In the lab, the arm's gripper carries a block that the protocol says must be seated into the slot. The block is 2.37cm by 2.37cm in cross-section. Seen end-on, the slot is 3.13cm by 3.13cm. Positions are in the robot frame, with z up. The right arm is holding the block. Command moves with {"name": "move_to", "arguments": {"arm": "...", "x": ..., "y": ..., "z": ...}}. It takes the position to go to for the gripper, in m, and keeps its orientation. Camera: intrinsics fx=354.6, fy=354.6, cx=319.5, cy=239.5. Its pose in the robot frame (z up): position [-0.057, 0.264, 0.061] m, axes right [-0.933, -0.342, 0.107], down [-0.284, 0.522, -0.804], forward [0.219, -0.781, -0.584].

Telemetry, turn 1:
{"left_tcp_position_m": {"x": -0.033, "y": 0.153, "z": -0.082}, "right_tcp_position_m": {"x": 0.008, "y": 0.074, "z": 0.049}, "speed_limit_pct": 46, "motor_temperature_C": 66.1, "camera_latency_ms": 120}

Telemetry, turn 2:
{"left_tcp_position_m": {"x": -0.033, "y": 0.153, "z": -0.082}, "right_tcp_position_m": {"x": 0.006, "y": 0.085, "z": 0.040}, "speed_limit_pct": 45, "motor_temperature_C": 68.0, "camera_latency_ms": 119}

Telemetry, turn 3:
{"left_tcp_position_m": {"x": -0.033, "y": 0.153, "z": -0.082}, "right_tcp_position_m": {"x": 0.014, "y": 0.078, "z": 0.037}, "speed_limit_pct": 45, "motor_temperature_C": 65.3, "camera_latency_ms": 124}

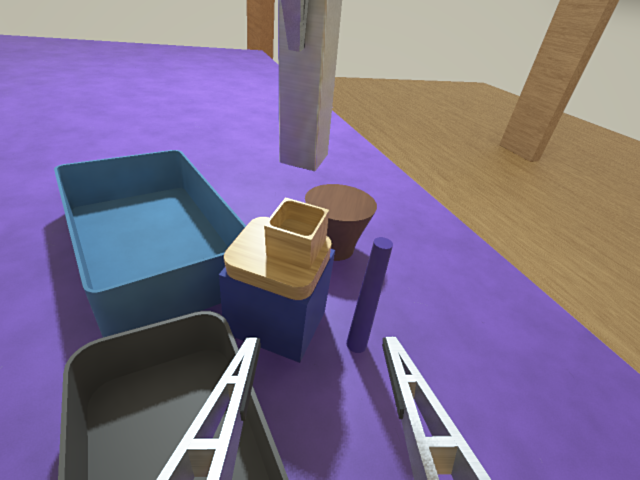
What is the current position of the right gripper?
{"x": 0.014, "y": 0.078, "z": 0.037}
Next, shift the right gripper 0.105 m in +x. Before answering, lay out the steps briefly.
Now at {"x": 0.014, "y": 0.078, "z": 0.037}
Move by {"x": 0.105, "y": 0.000, "z": 0.000}
x: 0.014 + 0.105 = 0.119
y: 0.078 + 0.000 = 0.078
z: 0.037 + 0.000 = 0.037
So: {"name": "move_to", "arguments": {"arm": "right", "x": 0.119, "y": 0.078, "z": 0.037}}
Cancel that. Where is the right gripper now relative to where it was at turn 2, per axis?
{"x": 0.008, "y": -0.007, "z": -0.003}
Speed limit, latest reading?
45%
